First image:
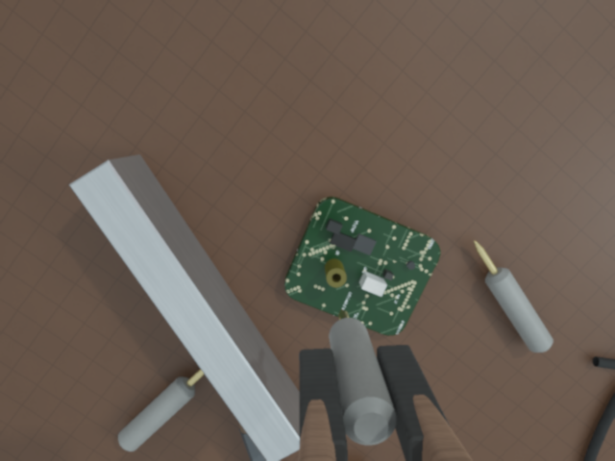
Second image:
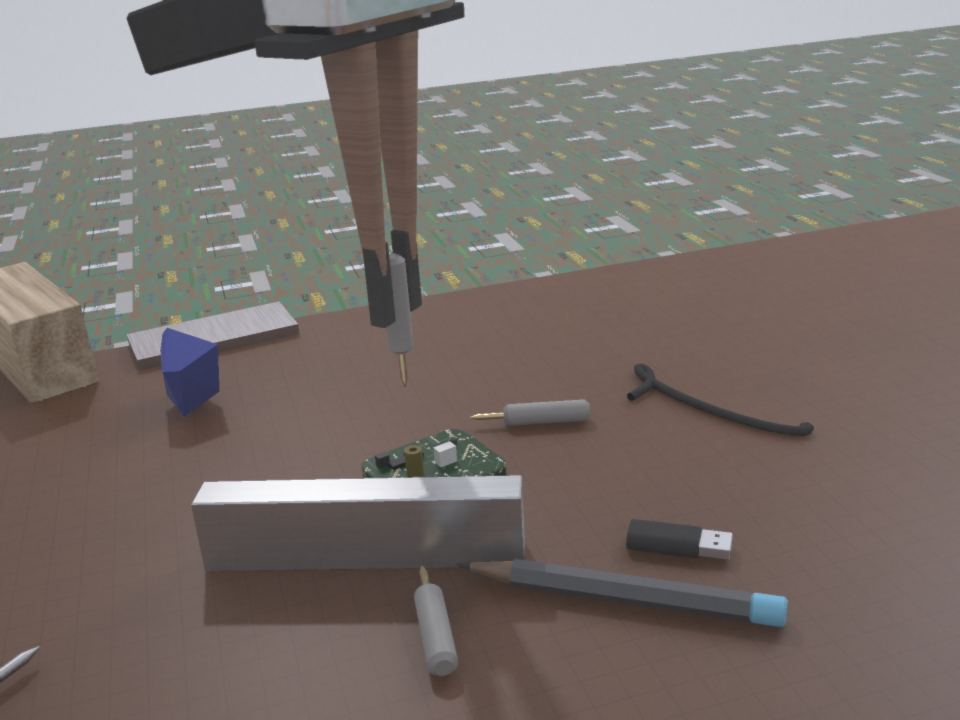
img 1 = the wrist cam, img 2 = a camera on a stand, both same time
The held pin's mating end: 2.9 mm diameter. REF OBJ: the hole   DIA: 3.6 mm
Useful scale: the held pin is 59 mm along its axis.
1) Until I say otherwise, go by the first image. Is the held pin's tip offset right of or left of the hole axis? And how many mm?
0.8 mm left
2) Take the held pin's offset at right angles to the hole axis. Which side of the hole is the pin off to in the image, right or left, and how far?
Left, 0.8 mm
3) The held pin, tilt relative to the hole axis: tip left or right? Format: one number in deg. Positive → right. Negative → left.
0
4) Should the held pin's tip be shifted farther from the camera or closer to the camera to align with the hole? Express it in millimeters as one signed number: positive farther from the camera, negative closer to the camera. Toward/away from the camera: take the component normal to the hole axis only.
0.2
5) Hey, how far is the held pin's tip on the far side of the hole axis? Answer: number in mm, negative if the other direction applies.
-0.2
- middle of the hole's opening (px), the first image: x=336, y=277
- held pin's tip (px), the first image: x=341, y=309
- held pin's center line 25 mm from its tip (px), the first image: x=350, y=346
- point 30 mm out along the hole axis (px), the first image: x=344, y=308
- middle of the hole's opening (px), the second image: x=412, y=449
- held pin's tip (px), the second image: x=405, y=387
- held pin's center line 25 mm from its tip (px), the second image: x=399, y=333
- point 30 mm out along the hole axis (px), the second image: x=406, y=388
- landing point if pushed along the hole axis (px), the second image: x=411, y=450
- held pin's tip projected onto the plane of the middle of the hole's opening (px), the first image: x=334, y=277
